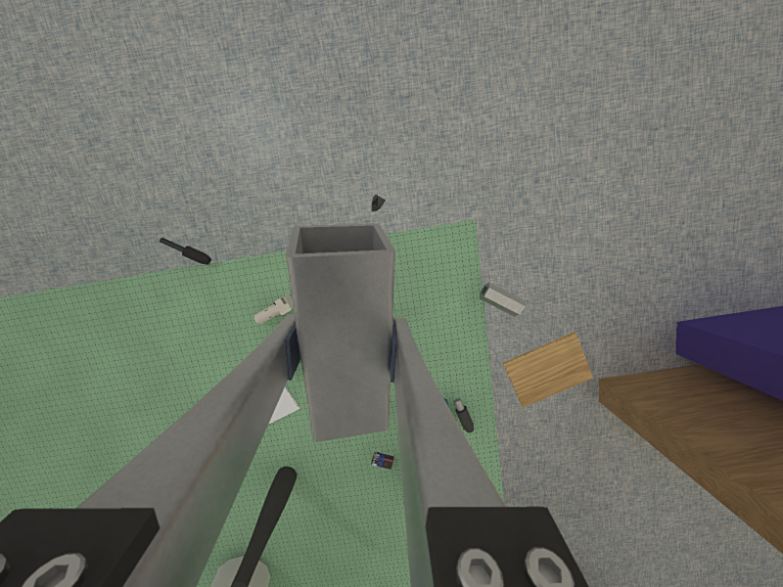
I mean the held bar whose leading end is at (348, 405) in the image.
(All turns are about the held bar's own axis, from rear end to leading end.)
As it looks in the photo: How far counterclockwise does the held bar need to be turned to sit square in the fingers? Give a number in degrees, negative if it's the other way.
-10
